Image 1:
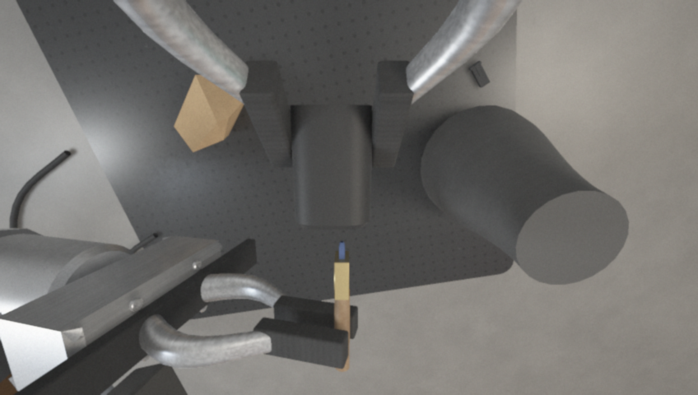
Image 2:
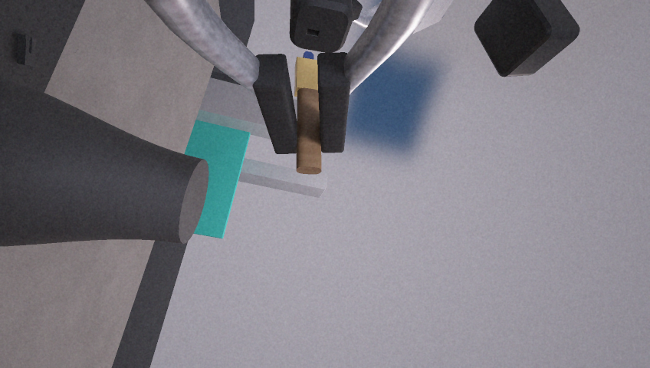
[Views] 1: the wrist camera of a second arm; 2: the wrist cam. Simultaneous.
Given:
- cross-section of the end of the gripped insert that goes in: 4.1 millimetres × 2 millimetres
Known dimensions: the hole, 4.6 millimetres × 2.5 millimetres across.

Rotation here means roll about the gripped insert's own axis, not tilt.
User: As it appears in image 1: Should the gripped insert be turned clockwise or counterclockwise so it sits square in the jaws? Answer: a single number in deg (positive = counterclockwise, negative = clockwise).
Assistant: -14.1
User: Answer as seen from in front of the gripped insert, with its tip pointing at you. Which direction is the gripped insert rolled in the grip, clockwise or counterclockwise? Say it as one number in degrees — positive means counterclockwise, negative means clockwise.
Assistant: 14.1
